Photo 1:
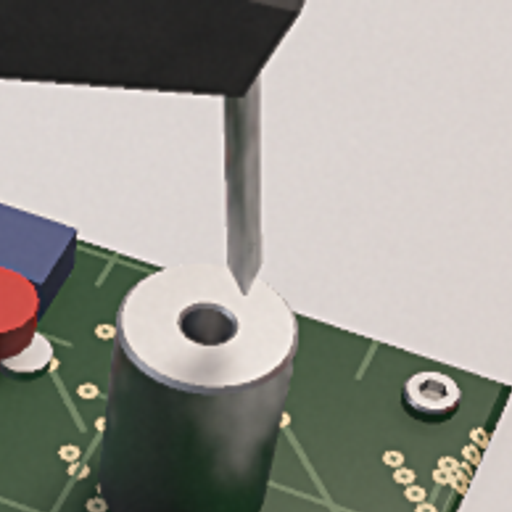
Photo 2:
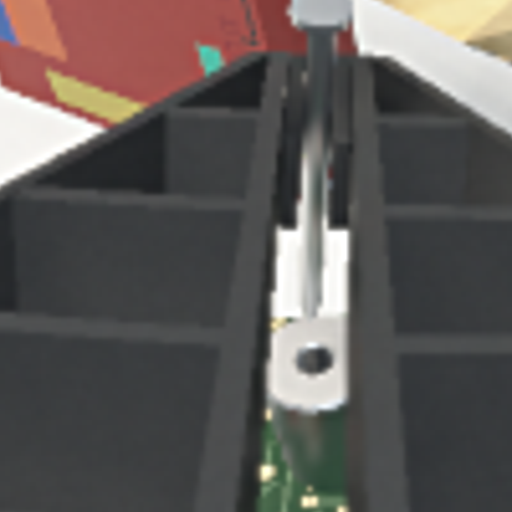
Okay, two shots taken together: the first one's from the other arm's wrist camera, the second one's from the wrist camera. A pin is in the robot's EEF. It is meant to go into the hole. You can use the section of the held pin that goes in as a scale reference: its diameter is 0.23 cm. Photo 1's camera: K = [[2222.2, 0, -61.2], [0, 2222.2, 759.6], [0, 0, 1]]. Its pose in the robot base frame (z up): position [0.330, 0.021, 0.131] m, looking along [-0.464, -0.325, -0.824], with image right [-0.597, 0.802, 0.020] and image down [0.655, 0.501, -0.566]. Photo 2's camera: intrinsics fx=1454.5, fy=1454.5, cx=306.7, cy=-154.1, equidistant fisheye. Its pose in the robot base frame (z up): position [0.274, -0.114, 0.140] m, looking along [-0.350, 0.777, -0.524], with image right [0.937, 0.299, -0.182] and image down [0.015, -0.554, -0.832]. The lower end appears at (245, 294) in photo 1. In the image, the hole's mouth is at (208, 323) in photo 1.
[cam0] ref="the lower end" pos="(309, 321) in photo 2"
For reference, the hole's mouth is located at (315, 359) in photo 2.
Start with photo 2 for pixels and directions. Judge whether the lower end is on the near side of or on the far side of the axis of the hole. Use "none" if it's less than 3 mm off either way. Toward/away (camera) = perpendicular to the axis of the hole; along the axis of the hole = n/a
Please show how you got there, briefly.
Photo 2: lower end at (309, 321), hole at (315, 359)
Photo 1: lower end at (245, 294), hole at (208, 323)
Let g be the gap along the axis, d the offset away from photo 2's camera, and s the offset to the right in photo 2
s ≈ 0.6 mm
In photo 2 it looks 4.0 mm out along the axis: 0.63 g + 0.78 d = 4.0
In photo 1 it looks 2.2 mm across the axis (right is positive): 1.0 d + 0.07 s = 2.2
Solving: g = 3.7 mm, d = 2.2 mm
Answer: none

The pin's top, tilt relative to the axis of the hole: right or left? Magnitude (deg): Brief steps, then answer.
Lower end at (309, 321)
30 mm back along its center line: (317, 132)
If it were straight, that would be at (249, 114)
The difference has a component of 59.3 px right
At about 11.2 px/mm, that's 59.3 / 11.2 = 5.3 mm
Its top leans asin(5.3 / 30) = 10° that way, so its lower end points left
Answer: 10° right

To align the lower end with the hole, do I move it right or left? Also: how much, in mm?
0.6 mm left

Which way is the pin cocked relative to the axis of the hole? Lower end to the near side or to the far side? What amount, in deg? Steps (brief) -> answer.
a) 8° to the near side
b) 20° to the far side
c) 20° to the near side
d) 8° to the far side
Lower end at (309, 321)
30 mm back along its center line: (317, 132)
If it were straight, that would be at (249, 114)
The difference has a component of 30.1 px to the near side
At about 7.47 px/mm, that's 30.1 / 7.47 = 4.0 mm
Its top leans asin(4.0 / 30) = 8° that way, so its lower end points to the far side
Answer: d
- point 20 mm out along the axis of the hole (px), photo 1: (245, 94)
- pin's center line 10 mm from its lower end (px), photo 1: (243, 200)
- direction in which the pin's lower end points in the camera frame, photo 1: [0.13, 0.42, 0.90]
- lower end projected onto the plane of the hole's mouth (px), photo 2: (316, 342)
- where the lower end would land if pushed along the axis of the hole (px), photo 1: (238, 332)

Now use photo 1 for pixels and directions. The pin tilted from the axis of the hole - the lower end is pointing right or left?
right

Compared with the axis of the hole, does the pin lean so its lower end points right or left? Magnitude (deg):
7° right
